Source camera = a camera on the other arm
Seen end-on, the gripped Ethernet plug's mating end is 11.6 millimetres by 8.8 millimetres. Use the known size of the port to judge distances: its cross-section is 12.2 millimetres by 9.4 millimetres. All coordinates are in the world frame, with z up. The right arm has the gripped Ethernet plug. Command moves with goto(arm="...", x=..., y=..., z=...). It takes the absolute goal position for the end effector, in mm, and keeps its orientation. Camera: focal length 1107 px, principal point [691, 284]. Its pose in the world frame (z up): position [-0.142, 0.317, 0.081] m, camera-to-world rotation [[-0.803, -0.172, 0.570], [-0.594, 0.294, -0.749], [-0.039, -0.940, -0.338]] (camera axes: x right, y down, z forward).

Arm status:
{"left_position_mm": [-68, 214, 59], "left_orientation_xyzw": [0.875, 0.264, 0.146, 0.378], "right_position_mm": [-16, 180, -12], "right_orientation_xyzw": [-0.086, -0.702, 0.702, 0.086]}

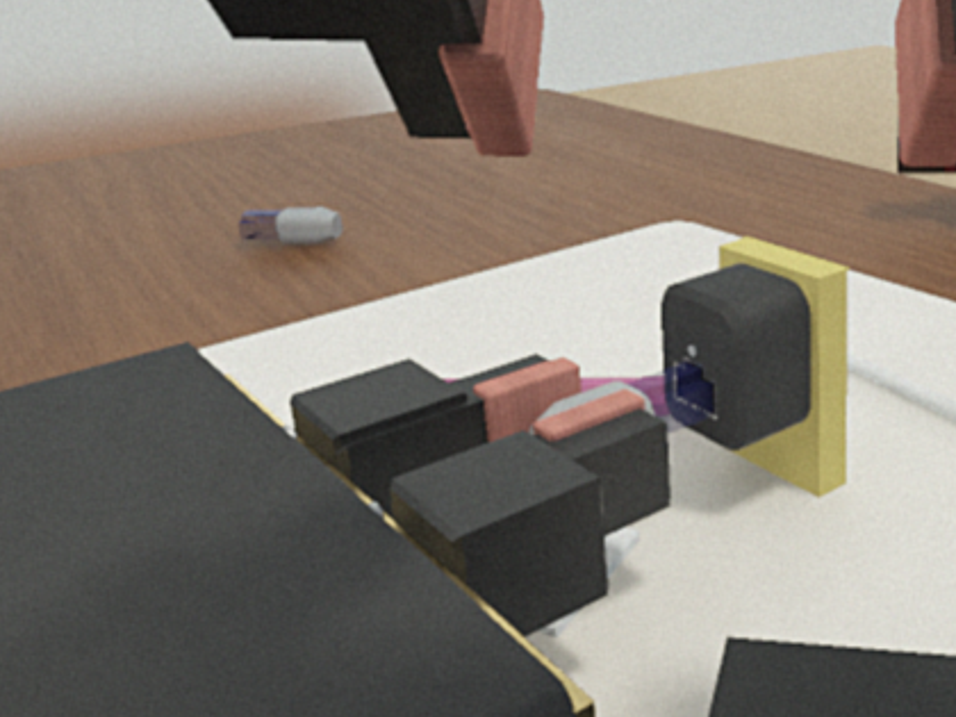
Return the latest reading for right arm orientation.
[-0.086, -0.702, 0.702, 0.086]
